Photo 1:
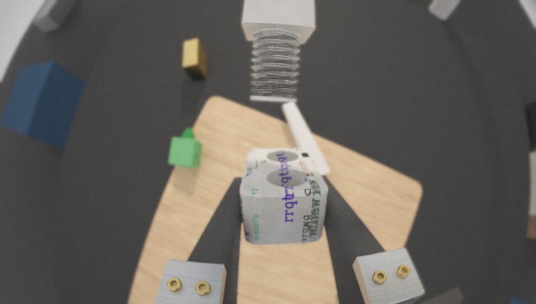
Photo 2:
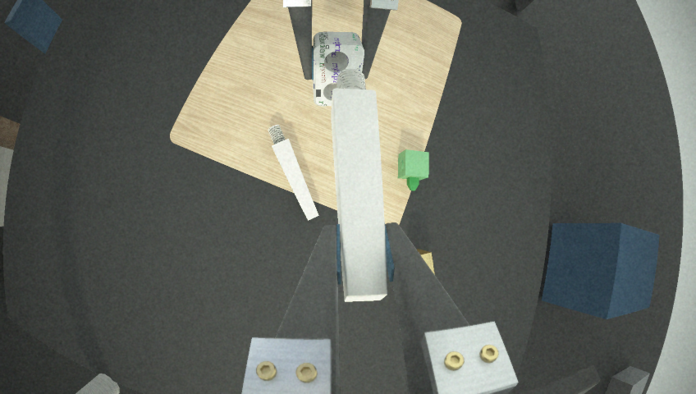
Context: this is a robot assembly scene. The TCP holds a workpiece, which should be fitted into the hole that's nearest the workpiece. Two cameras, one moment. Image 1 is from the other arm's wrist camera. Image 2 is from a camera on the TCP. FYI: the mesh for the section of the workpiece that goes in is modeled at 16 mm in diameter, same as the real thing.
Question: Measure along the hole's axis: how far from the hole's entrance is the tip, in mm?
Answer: 30.5 mm
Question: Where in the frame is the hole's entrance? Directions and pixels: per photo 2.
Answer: (336, 62)
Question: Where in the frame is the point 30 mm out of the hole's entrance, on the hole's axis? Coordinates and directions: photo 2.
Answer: (340, 86)
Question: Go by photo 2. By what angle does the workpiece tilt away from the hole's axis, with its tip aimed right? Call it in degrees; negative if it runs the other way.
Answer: +5
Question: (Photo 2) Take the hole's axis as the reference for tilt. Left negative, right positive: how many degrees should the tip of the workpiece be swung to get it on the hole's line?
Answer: -5°
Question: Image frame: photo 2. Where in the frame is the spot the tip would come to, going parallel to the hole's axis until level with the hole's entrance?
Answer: (345, 54)
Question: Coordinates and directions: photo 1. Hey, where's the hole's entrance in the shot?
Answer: (287, 177)
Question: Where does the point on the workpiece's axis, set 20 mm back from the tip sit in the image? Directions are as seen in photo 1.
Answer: (276, 41)
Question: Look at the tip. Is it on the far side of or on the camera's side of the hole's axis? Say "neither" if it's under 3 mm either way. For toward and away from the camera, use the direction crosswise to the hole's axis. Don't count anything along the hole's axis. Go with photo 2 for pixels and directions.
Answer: Camera's side
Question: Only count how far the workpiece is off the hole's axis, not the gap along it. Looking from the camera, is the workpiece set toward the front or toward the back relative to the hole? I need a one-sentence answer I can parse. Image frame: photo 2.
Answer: It is set toward the front.
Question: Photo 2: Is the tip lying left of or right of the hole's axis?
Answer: Right
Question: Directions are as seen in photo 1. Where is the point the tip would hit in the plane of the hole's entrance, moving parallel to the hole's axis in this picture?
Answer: (274, 184)
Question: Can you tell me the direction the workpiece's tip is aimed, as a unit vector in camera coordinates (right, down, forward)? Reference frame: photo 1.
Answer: [-0.05, 0.97, 0.25]
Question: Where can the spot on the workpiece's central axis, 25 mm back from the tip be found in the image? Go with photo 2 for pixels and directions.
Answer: (352, 107)
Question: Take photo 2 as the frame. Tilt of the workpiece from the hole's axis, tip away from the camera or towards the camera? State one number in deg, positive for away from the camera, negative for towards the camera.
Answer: -4
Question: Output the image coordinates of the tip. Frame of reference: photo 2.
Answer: (350, 78)
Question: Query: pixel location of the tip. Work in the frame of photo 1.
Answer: (273, 100)
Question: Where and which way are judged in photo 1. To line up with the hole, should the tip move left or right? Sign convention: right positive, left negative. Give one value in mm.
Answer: +4.9
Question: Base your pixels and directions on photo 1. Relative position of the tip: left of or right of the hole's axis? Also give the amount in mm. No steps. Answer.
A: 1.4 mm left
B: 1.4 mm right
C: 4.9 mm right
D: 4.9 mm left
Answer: D
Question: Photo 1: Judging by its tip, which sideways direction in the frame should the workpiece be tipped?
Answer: Right
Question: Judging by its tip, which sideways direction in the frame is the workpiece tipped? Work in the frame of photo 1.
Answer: Left
